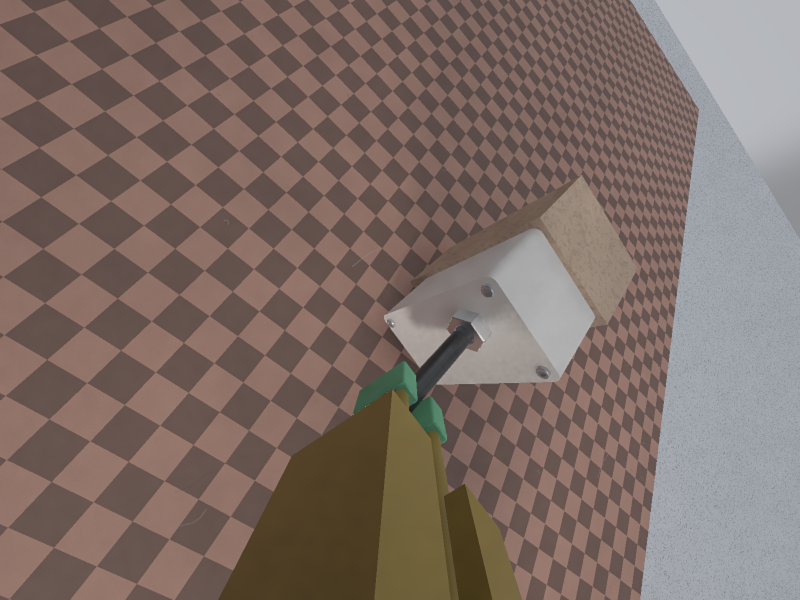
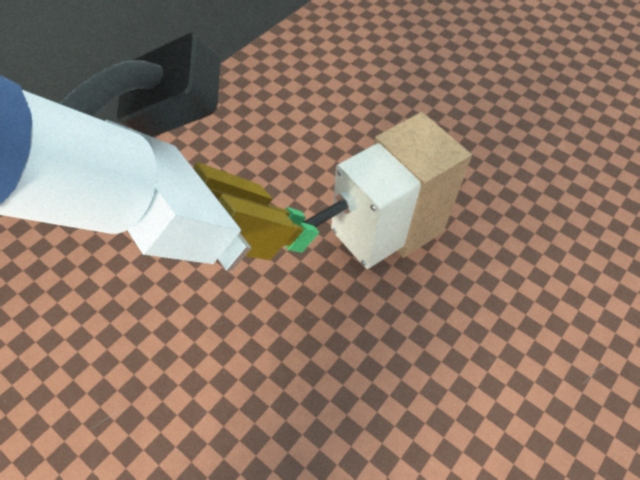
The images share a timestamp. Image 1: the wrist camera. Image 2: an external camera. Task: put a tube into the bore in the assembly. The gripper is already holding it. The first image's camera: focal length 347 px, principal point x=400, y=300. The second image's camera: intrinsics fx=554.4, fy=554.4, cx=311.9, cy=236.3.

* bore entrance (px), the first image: x=464, y=335
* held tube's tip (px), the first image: x=460, y=338
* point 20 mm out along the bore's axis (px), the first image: x=436, y=366
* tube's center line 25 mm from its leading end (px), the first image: x=424, y=380
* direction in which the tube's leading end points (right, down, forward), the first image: [0.64, -0.56, 0.53]
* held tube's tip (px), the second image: x=340, y=206
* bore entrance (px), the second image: x=342, y=204
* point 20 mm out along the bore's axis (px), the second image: x=321, y=216
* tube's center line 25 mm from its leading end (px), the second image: x=313, y=222
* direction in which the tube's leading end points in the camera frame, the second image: [0.81, -0.47, 0.34]
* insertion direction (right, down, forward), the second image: [0.81, -0.47, 0.34]
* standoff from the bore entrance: 2 mm
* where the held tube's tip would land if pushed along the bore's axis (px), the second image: x=342, y=205
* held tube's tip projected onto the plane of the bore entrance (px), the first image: x=463, y=335
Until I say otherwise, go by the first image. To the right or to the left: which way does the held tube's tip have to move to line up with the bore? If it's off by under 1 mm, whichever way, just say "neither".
neither
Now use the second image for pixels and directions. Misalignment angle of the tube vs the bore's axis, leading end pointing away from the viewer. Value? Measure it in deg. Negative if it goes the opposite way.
0
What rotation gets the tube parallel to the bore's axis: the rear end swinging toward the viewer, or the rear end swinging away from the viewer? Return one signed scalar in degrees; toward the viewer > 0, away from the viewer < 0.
0
